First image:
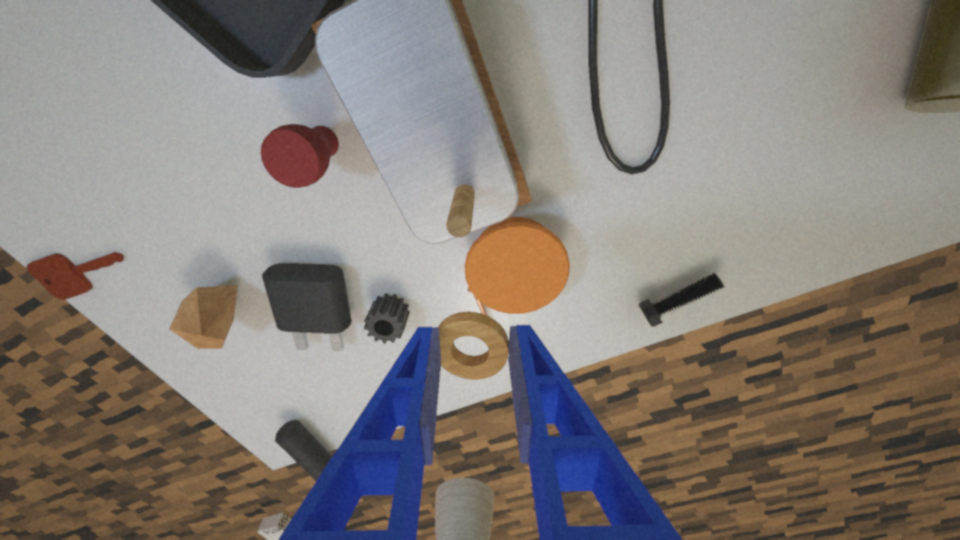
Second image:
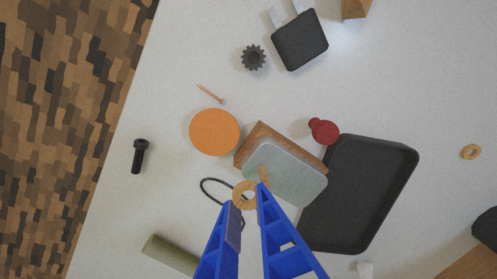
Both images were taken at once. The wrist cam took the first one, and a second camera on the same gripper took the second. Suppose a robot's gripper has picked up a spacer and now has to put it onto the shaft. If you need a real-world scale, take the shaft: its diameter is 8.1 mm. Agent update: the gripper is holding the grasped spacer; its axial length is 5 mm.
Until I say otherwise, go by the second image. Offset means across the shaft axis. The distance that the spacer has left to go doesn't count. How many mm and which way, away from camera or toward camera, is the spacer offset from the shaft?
18.6 mm toward the camera.
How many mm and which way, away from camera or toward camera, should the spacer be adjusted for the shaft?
18.6 mm away from the camera.
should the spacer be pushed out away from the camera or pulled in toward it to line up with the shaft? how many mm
pushed out away from the camera, 18.6 mm
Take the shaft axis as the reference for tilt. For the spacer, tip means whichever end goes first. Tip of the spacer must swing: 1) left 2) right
2
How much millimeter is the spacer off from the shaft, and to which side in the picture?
14.3 mm to the left
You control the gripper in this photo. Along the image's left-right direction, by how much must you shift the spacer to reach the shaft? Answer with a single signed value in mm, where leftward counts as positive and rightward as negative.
-14.3 mm
